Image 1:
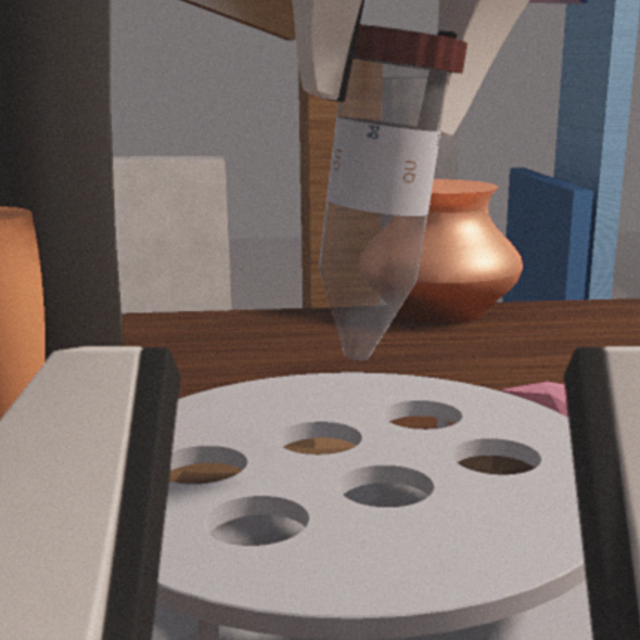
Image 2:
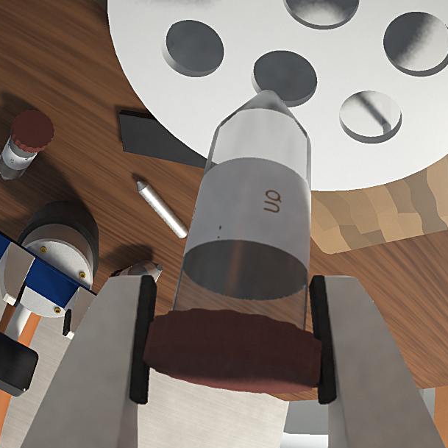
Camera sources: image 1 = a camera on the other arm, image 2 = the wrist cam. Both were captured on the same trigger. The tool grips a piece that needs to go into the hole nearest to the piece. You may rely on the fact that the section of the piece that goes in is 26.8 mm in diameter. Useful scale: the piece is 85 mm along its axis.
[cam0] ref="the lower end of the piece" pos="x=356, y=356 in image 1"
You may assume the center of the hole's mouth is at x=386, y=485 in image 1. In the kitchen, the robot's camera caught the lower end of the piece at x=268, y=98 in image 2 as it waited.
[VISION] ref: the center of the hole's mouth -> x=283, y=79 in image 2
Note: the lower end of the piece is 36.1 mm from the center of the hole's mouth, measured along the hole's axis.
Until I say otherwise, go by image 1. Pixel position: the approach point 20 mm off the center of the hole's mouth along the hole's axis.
x=386, y=419

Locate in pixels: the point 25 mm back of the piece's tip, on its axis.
x=368, y=268

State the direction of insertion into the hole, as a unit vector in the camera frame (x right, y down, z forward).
[-0.01, 0.95, 0.32]

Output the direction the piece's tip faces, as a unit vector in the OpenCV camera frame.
[-0.14, 0.94, 0.30]

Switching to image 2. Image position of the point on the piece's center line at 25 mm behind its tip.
x=261, y=149

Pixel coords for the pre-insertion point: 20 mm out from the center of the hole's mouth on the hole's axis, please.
x=276, y=102

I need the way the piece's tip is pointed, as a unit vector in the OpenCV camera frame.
[0.14, -0.90, 0.42]

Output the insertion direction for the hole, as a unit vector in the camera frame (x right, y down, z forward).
[0.24, -0.84, 0.48]

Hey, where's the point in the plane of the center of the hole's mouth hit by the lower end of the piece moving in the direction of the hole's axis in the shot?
x=283, y=56

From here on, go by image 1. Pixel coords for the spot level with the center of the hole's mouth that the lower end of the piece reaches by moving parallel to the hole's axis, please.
x=356, y=474

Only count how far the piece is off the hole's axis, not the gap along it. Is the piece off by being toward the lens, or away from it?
Away from the lens, 6.7 mm.

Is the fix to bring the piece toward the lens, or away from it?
Toward the lens, 6.7 mm.

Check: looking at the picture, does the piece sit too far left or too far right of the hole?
Too far left

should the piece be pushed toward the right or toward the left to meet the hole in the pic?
toward the right

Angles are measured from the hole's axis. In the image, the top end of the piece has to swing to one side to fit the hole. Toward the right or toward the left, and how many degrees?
Toward the left, 7°

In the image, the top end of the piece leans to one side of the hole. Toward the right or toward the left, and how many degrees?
Toward the right, 7°

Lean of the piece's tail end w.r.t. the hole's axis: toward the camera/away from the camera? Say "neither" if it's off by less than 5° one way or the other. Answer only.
neither

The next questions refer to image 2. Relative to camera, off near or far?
Near
